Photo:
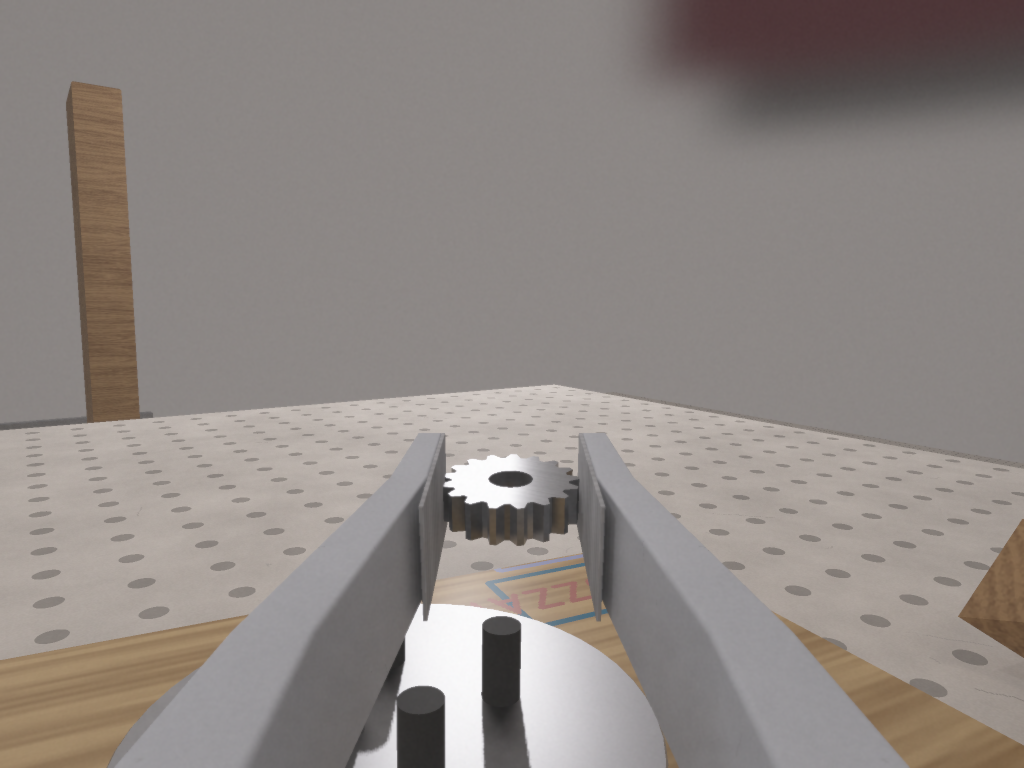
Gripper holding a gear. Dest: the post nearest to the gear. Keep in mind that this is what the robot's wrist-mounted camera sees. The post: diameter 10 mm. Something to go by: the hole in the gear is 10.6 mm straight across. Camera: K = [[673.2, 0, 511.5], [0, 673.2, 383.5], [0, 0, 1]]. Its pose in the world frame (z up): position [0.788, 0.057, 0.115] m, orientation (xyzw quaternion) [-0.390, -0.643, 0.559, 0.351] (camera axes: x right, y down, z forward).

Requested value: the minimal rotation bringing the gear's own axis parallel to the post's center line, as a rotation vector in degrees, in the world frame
[2, -7, 0]

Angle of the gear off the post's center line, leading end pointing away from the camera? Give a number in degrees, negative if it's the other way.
+7

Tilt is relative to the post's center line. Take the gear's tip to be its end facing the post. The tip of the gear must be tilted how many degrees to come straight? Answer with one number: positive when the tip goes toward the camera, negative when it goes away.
+7°

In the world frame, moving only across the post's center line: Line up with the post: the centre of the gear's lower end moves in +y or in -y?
-y

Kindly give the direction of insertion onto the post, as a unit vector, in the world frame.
[0.00, 0.00, -1.00]

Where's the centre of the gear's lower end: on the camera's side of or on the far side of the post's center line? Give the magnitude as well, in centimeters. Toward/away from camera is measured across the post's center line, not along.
Camera's side, 0.4 cm

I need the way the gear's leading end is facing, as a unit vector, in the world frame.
[-0.12, -0.04, -0.99]

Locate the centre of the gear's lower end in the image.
(510, 513)

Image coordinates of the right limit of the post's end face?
(521, 625)

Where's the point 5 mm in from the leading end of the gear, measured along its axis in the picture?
(510, 493)

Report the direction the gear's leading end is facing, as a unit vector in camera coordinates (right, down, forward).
[0.00, 0.97, 0.25]

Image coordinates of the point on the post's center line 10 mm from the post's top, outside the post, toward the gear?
(502, 587)

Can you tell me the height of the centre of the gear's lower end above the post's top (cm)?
3.1 cm

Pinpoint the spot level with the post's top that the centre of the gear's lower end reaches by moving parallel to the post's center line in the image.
(508, 634)

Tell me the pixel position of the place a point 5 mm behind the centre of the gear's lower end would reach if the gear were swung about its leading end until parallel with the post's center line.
(510, 492)
